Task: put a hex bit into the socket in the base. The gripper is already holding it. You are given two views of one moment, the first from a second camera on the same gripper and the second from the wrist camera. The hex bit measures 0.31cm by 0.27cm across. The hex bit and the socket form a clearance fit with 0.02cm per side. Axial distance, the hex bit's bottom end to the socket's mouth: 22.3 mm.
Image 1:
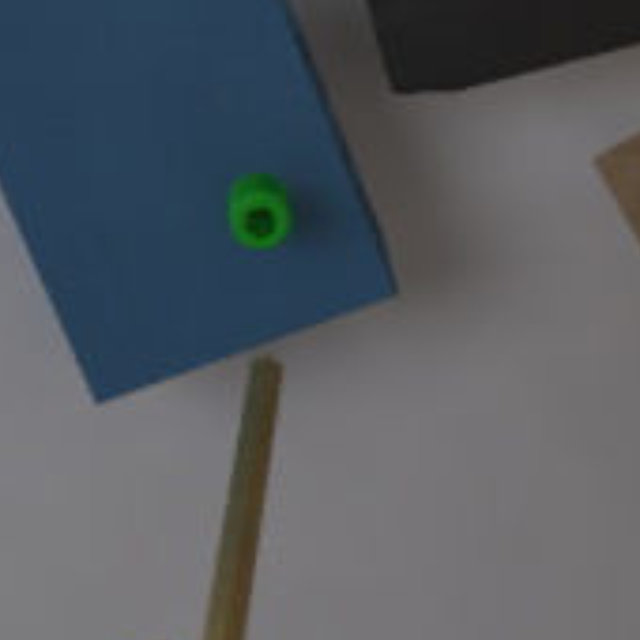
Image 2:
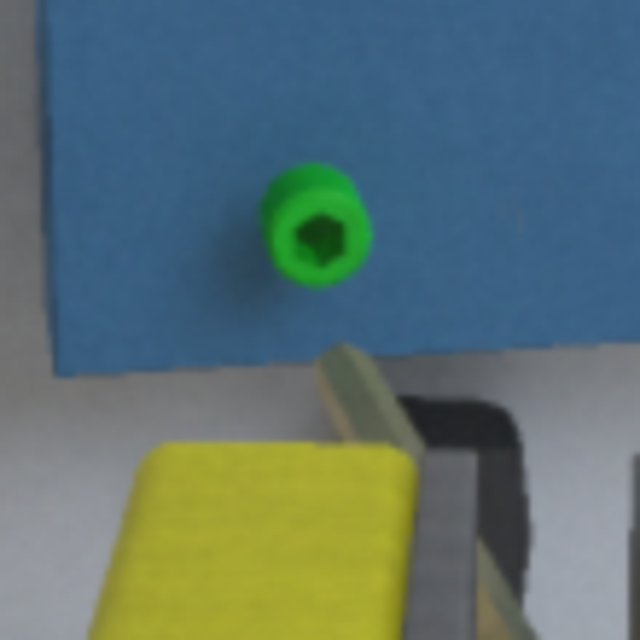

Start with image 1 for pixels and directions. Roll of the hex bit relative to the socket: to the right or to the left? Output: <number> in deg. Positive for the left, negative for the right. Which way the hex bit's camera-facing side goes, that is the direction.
0
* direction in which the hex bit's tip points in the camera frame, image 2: [-0.21, -0.15, 0.97]
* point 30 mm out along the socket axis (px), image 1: (278, 400)
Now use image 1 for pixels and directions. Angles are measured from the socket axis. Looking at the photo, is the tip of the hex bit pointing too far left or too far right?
It's pointing too far right.
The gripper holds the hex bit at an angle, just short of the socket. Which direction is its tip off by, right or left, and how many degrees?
Right, 9 degrees
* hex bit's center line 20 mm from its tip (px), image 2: (399, 473)
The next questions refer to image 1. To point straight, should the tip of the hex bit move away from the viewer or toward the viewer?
away
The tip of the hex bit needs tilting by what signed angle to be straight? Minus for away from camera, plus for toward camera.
-3°
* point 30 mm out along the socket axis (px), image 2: (397, 453)
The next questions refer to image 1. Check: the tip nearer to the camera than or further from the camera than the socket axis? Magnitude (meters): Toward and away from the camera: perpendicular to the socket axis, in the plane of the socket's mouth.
0.0020 m further
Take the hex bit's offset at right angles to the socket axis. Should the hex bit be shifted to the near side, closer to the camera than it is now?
Yes
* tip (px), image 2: (341, 370)
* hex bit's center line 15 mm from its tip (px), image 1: (247, 491)
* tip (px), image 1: (266, 370)
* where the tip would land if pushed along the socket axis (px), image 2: (290, 220)
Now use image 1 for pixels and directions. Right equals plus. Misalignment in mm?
-0.8 mm
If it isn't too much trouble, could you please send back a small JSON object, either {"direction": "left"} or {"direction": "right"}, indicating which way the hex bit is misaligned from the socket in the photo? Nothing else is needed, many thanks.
{"direction": "left"}
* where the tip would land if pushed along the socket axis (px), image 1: (255, 242)
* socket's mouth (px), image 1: (261, 222)
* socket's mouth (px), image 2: (319, 240)
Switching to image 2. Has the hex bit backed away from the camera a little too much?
No
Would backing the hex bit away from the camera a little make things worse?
No
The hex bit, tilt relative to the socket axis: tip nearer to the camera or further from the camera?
further
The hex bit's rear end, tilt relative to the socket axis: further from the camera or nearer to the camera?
nearer
